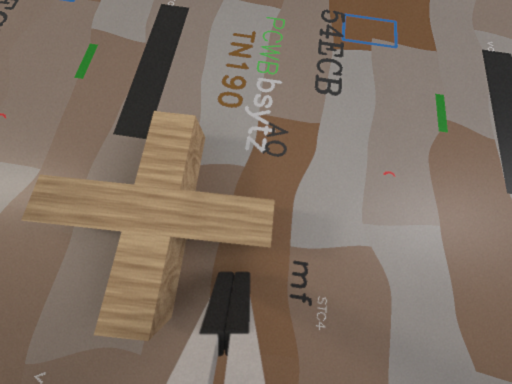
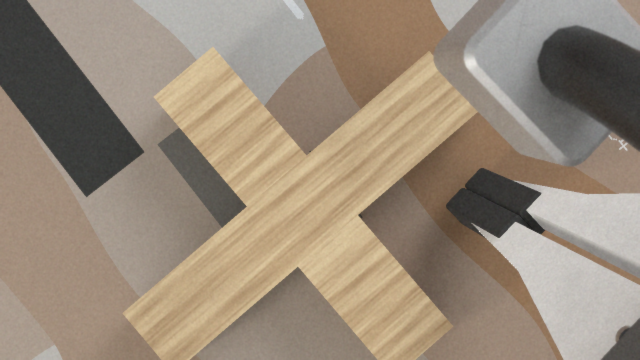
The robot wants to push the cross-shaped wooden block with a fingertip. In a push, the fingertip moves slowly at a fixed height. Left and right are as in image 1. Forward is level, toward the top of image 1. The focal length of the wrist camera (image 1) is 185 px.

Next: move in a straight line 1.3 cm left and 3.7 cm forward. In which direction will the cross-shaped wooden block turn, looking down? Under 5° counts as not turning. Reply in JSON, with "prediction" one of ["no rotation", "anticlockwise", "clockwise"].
{"prediction": "anticlockwise"}

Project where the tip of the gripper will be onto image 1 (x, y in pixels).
(216, 218)

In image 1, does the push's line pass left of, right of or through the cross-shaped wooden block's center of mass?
Right of it
